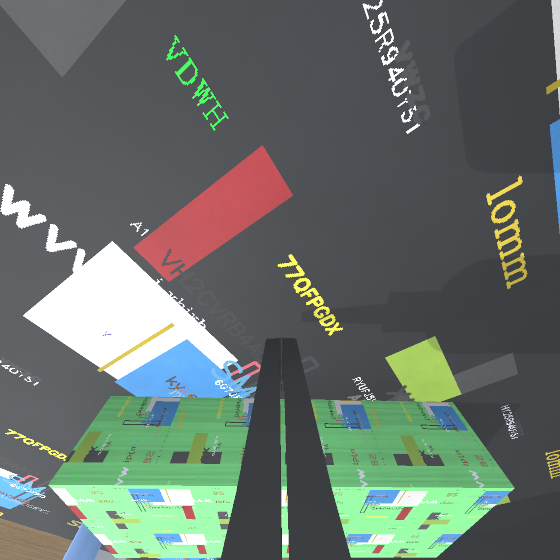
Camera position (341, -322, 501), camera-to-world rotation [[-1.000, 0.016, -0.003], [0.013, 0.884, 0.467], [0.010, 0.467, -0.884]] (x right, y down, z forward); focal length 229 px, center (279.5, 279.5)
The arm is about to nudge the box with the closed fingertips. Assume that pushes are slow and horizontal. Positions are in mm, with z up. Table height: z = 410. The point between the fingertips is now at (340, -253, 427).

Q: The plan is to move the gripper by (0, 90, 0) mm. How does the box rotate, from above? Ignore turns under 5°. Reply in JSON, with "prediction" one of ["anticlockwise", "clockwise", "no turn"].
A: {"prediction": "no turn"}

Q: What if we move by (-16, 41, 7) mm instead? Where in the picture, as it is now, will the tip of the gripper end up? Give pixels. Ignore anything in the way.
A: (316, 415)

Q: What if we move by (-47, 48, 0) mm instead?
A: (372, 409)

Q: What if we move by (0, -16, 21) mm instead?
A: (281, 349)
